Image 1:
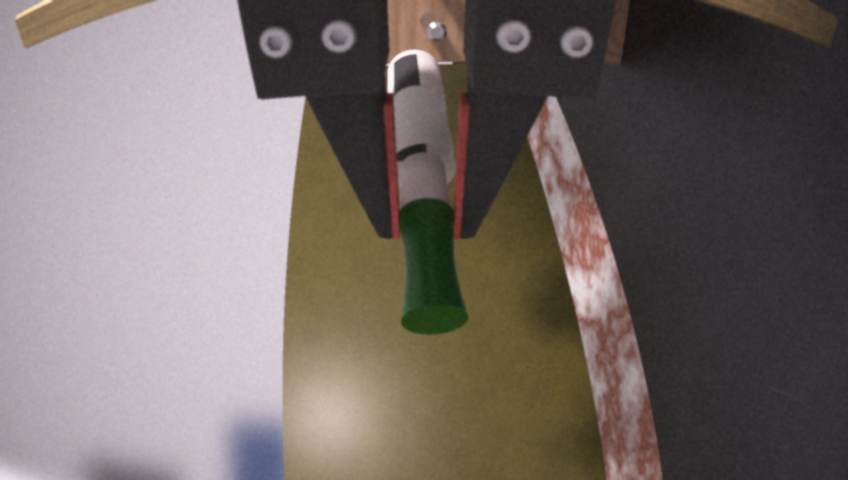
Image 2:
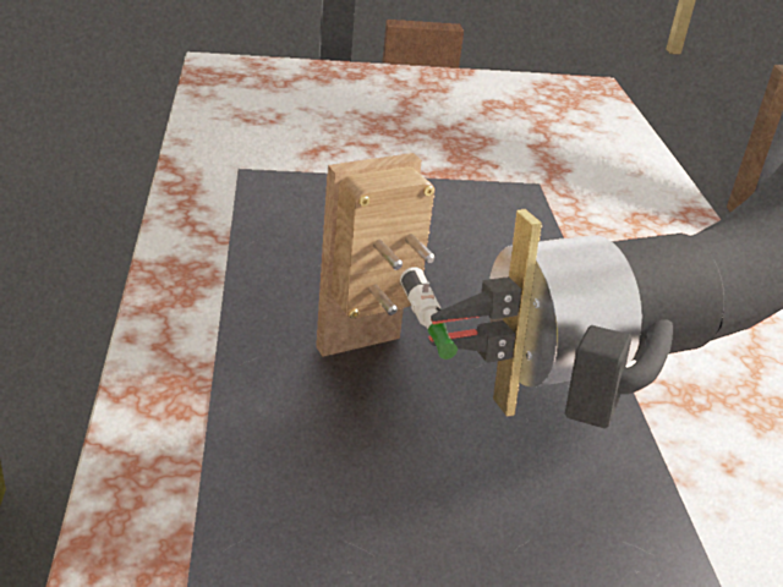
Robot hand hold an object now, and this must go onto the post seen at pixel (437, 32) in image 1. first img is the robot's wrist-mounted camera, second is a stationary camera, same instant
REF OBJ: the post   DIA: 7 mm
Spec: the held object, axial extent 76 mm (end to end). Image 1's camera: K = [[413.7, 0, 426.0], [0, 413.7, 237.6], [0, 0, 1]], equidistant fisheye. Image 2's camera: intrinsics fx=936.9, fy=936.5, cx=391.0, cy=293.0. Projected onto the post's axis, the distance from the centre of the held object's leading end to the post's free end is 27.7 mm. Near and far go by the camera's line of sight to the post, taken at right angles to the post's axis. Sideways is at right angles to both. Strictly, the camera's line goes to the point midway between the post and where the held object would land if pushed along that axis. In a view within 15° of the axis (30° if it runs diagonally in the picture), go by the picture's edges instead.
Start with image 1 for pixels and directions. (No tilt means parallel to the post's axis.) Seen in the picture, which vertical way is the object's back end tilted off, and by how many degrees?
Down, 14°
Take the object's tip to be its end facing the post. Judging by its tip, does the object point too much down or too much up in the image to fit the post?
up
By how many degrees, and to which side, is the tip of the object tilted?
2° to the right
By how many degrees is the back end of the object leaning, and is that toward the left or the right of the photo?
2°, toward the left.
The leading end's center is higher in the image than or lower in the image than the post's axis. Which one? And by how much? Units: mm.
lower, 7 mm
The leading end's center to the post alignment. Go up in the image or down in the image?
up
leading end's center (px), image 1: (413, 72)
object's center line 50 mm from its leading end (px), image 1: (424, 200)
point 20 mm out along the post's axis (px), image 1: (445, 43)
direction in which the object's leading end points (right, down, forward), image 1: [-0.06, -0.79, 0.61]
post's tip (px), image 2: (398, 266)
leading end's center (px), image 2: (411, 277)
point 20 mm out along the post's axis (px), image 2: (413, 283)
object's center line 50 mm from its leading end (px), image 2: (434, 324)
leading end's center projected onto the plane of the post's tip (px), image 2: (390, 254)
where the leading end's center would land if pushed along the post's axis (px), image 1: (408, 51)
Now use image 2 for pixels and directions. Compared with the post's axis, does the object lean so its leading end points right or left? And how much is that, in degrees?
right, 9 deg
